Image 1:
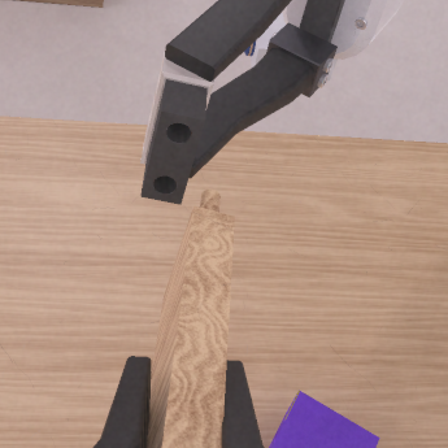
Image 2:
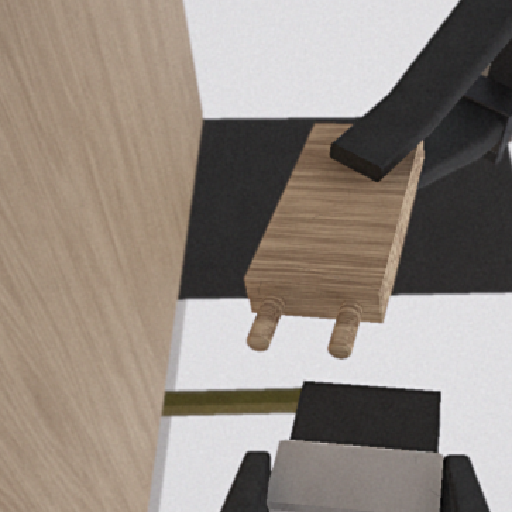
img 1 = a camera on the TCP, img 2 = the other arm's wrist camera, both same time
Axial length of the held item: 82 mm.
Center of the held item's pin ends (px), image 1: (202, 220)
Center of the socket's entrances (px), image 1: (171, 160)
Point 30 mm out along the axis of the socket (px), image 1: (162, 240)
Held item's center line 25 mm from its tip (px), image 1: (194, 284)
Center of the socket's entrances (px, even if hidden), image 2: (372, 402)
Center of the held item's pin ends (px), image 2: (297, 349)
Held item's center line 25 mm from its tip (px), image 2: (324, 271)
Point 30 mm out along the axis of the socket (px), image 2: (388, 301)
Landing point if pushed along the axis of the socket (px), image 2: (294, 360)
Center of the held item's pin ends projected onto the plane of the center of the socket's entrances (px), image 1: (202, 212)

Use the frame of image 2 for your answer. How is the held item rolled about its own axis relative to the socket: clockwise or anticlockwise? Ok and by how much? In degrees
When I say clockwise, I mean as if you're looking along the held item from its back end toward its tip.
2° clockwise

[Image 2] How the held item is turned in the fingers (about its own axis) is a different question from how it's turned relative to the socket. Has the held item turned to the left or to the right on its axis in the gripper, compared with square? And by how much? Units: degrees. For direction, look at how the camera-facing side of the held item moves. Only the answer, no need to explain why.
13° left

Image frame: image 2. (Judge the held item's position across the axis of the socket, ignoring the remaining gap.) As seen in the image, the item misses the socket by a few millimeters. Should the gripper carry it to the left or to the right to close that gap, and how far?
To the right, 18.0 mm

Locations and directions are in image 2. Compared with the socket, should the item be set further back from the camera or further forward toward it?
Further back

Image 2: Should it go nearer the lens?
No

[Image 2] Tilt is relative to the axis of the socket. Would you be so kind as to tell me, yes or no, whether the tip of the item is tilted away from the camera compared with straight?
No

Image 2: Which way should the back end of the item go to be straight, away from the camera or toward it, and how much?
Toward the camera, 2 degrees.
